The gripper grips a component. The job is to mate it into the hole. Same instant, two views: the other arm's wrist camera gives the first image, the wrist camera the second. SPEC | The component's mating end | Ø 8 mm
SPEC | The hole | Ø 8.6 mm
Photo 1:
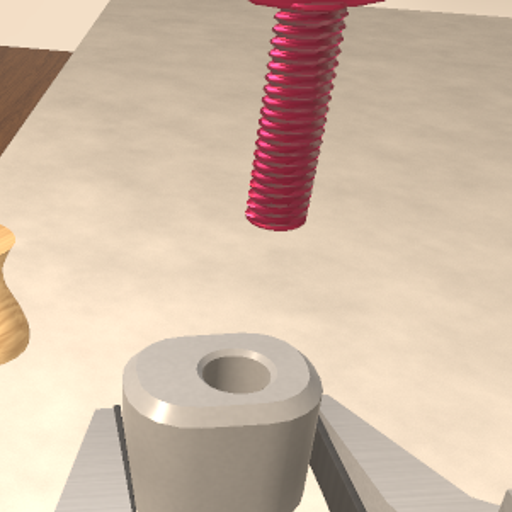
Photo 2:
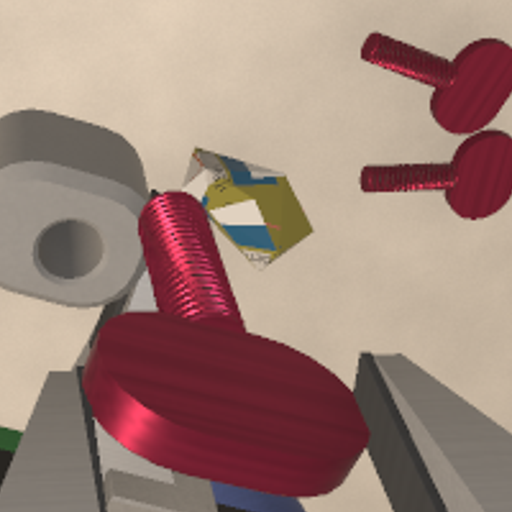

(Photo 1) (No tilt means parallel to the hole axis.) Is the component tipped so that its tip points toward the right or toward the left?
Its tip points toward the left.
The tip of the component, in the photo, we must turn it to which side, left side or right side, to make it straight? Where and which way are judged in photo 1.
right
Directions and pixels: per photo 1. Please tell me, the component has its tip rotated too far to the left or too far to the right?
Too far to the left.
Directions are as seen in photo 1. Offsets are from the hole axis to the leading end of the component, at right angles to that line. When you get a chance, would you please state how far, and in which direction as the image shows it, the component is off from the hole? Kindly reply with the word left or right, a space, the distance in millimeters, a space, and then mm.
right 2.6 mm
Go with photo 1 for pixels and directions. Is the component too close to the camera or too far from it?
Too far
